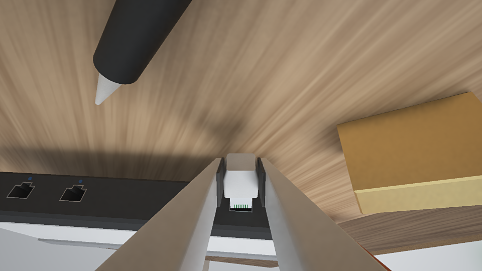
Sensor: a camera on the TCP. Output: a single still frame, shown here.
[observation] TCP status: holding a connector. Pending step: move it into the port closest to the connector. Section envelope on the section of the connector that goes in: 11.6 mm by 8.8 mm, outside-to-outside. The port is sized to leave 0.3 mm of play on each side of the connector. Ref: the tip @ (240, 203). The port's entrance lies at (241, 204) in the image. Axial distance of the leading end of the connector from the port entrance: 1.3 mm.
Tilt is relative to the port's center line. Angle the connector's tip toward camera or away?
away
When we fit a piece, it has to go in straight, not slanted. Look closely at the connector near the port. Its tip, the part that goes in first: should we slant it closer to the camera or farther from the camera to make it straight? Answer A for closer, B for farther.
B
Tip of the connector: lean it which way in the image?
Right
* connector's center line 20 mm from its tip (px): (240, 181)
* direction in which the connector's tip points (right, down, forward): [0.00, 0.76, 0.66]
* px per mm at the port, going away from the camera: 1.7
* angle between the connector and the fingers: 58°
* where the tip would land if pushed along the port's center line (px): (241, 204)
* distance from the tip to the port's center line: 0.3 mm
